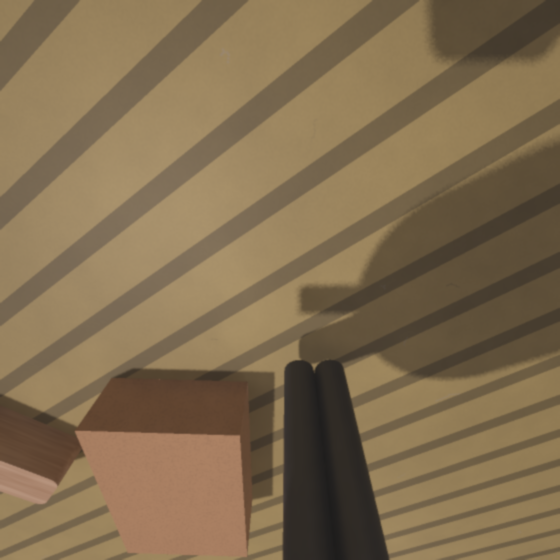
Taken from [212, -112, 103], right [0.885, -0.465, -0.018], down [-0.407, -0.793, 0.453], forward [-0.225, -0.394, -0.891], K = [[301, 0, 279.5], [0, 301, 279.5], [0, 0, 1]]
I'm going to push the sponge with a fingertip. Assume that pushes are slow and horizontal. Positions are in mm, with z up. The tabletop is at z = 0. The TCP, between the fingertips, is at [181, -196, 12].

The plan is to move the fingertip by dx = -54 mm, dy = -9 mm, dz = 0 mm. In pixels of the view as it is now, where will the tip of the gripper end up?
[212, 429]

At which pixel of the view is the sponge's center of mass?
[183, 473]

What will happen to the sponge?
It slides, and turns counterclockwise by about 20° (seen from above).
